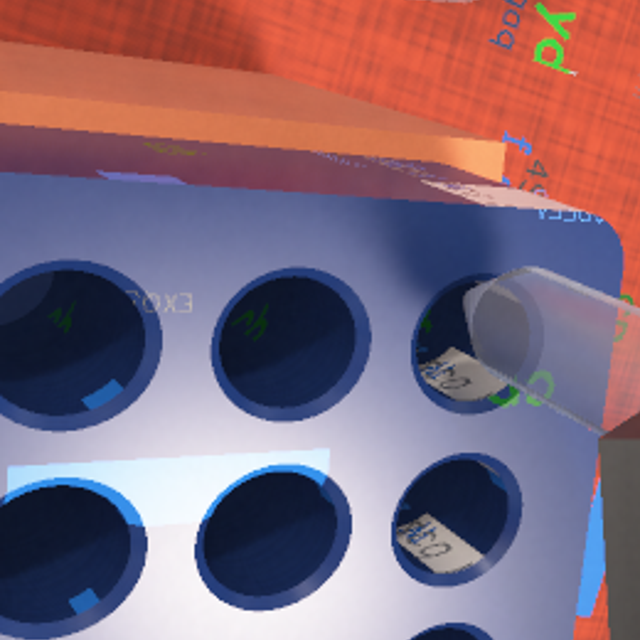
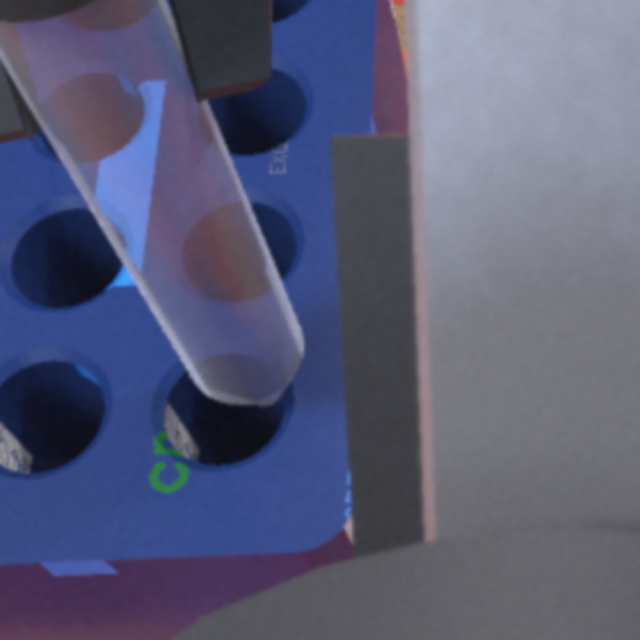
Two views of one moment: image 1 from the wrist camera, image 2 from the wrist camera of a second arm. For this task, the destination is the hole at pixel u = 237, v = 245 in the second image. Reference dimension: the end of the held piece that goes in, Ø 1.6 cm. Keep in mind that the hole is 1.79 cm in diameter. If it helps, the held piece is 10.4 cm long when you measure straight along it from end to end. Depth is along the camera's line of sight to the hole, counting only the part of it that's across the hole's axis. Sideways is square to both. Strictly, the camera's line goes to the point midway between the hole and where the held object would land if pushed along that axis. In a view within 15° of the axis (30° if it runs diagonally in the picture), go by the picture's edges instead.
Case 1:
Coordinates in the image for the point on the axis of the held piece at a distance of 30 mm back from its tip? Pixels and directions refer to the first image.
(586, 354)
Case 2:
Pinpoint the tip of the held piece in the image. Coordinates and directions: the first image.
(475, 301)
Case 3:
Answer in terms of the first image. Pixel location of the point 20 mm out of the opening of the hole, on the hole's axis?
(356, 386)
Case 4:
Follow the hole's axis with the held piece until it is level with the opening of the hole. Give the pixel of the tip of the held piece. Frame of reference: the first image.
(475, 300)
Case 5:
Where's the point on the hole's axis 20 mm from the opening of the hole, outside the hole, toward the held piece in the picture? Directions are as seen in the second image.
(206, 176)
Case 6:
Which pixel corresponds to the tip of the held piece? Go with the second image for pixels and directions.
(267, 393)
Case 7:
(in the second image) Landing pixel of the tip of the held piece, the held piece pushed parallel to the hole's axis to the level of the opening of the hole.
(267, 393)
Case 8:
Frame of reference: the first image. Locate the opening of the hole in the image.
(294, 345)
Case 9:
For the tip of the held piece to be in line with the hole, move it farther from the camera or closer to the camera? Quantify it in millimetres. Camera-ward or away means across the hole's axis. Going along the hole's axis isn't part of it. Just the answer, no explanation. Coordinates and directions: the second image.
Farther, 25 mm
